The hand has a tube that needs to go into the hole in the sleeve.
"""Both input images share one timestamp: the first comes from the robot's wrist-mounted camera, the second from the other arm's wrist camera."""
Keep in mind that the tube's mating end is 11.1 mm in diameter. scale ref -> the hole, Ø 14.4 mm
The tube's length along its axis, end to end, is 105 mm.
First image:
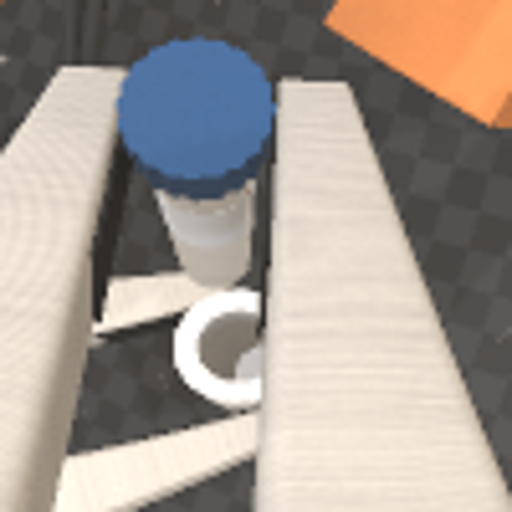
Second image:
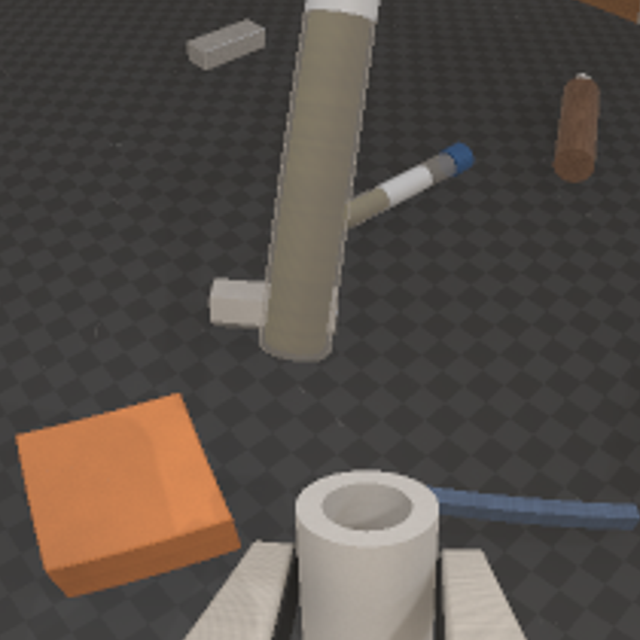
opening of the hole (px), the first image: (237, 346)
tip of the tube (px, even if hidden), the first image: (215, 258)
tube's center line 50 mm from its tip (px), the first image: (208, 209)
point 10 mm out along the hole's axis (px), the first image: (229, 338)
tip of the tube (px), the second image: (293, 350)
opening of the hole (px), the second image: (367, 505)
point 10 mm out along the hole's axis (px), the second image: (367, 454)
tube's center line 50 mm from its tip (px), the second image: (338, 29)
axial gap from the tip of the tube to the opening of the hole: 26 mm
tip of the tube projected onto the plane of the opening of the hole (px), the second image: (298, 490)
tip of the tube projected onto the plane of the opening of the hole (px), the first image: (237, 286)
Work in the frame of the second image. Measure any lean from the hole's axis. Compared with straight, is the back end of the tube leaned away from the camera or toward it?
Away from the camera
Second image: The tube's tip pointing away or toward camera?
toward
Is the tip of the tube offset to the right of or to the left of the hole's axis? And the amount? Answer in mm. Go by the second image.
left, 11 mm
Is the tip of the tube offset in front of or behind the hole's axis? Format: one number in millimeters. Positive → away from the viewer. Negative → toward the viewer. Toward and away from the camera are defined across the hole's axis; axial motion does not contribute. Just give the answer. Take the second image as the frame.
5
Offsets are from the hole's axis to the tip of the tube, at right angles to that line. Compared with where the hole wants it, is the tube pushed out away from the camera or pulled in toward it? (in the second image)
Pushed out
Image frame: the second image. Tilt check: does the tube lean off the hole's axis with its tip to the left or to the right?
left
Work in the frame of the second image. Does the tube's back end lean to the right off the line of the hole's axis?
yes
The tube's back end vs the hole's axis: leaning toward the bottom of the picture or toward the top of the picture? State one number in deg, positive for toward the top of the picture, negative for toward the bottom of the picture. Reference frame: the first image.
-4.9
